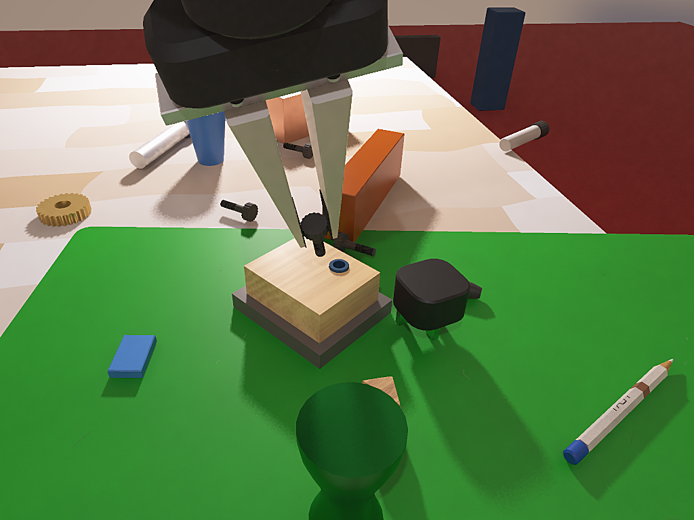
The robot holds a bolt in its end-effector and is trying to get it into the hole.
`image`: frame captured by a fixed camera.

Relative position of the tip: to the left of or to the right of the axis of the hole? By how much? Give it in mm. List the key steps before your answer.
Tip at [320, 252], hole at [339, 264]
Gap along the axis ≈ 14.5 mm
Pushed straight in, it lands at [320, 273]
Its miss has a component of 18.5 px to the left
Scale that way ≈ 1.7 px/mm
Offset = 18.5 / 1.7 = 10.9 mm
=> left, 10.9 mm
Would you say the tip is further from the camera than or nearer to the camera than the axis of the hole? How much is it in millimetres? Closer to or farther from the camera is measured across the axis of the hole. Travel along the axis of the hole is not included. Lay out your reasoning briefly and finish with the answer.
Tip at [320, 252], hole at [339, 264]
Gap along the axis ≈ 14.5 mm
Pushed straight in, it lands at [320, 273]
Its miss has a component of 8.9 px nearer to the camera
Scale that way ≈ 1.02 px/mm
Offset = 8.9 / 1.02 = 8.7 mm
=> nearer, 8.7 mm
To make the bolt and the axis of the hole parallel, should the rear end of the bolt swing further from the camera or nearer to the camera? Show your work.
If it were straight, the bolt would be seen about 55° from end-on
It's seen about 32° from end-on
Its rear end leans 55 - 32 = 23° nearer to the camera, so its tip points further from the camera
=> further
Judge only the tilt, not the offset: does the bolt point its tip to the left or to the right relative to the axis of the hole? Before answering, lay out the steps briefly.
Tip at [320, 252]
20 mm back along its center line: [316, 233]
If it were straight, that would be at [320, 222]
The difference has a component of 4.1 px to the left
At about 1.86 px/mm, that's 4.1 / 1.86 = 2.2 mm
Its rear end leans asin(2.2 / 20) = 6° that way, so its tip points to the right
=> right
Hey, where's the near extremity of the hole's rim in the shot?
[339, 268]
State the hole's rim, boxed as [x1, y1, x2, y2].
[332, 260, 345, 268]
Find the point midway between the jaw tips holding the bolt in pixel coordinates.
[315, 232]
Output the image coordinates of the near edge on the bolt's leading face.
[320, 257]
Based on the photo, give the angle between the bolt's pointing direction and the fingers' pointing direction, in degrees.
0 degrees
